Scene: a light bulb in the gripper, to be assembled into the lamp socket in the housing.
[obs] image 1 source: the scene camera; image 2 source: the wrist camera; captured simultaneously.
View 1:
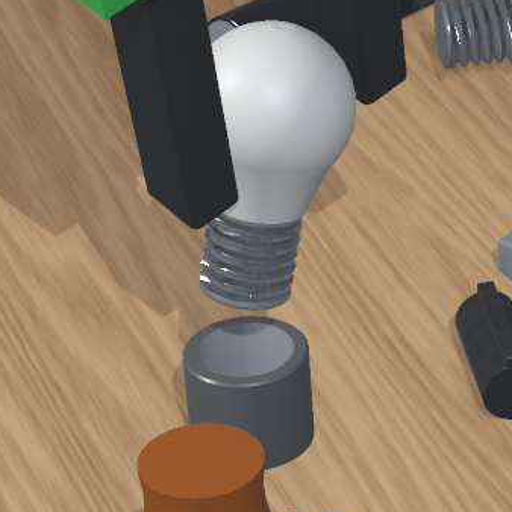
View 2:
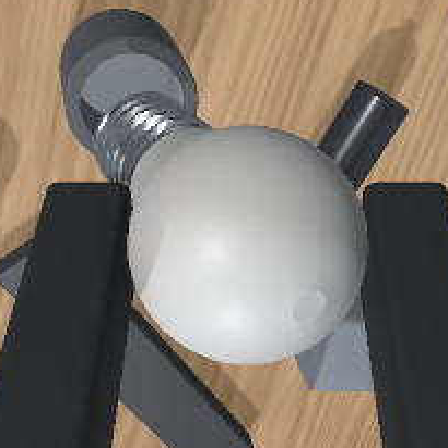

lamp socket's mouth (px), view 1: [245, 349]
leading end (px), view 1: [244, 291]
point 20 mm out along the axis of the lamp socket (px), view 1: [237, 255]
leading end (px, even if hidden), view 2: [143, 140]
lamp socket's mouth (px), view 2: [132, 104]
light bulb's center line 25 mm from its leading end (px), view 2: [211, 208]
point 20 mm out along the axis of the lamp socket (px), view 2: [148, 151]
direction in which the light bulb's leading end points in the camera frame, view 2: [-0.46, -0.48, 0.74]
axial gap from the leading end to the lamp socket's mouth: 13.1 mm
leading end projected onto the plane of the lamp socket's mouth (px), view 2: [133, 111]
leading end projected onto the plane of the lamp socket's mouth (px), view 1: [249, 351]
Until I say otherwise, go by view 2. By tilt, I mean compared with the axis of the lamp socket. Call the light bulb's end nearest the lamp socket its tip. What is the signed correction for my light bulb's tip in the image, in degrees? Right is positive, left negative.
13°
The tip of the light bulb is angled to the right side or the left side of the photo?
It is angled to the left side.
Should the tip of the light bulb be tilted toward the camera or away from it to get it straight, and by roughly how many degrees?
Away from the camera, 4°
